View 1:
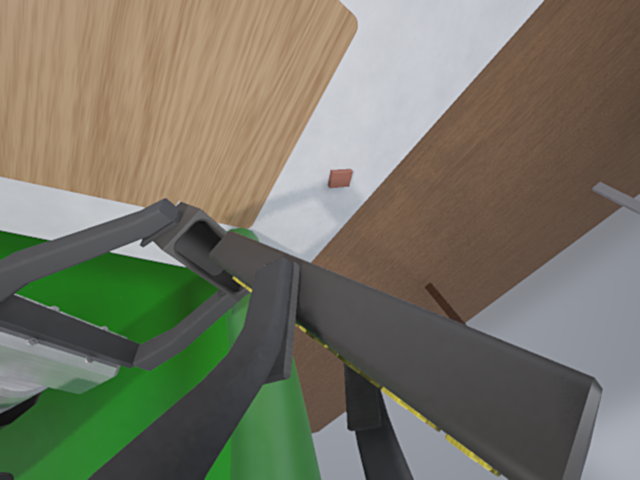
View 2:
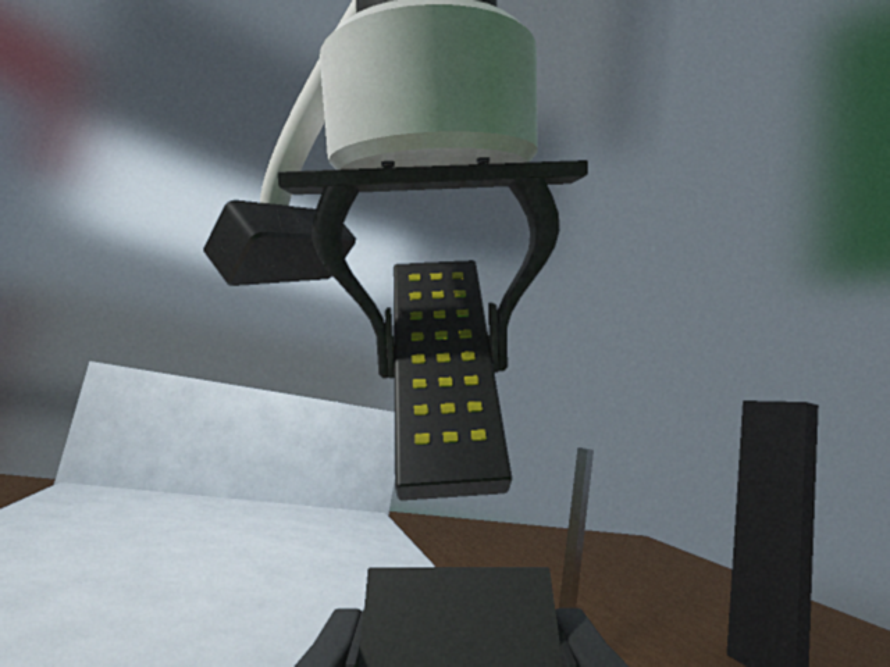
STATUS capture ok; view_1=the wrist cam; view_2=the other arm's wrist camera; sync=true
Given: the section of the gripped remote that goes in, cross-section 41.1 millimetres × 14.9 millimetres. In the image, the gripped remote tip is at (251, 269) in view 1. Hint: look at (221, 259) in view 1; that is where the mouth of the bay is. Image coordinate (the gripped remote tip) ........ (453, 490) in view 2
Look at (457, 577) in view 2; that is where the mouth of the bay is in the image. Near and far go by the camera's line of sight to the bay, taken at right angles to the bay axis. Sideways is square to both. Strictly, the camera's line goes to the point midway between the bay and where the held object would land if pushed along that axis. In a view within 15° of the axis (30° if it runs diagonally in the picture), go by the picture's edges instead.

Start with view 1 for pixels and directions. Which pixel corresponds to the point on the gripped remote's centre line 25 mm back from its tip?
(279, 285)
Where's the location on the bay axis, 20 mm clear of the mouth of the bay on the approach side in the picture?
(238, 270)
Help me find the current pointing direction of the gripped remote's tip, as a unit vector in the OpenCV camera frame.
[-0.62, -0.18, 0.76]
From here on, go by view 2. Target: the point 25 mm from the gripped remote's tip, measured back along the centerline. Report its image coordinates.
(448, 427)
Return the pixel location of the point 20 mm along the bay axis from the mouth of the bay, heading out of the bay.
(456, 512)
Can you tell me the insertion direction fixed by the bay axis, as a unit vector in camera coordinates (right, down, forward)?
[0.00, 0.78, -0.63]
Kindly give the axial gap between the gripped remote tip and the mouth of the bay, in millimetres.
29.1 mm
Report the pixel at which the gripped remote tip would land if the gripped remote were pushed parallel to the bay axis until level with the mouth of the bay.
(455, 580)
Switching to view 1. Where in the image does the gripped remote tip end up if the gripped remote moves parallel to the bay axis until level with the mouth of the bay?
(225, 253)
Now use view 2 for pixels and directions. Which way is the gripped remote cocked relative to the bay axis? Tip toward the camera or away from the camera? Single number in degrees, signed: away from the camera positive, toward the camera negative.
1
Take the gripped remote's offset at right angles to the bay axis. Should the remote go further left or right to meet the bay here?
right
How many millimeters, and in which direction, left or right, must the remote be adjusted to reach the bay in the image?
0.7 mm, right
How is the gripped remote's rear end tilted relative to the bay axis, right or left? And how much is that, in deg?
left, 4°
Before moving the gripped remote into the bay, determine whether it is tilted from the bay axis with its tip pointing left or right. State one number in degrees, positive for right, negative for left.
4
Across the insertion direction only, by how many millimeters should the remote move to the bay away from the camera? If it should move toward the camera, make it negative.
-3.7 mm
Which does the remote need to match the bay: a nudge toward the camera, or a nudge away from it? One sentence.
It needs a nudge toward the camera.
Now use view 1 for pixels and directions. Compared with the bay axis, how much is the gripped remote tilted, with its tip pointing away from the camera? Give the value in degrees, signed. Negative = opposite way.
4
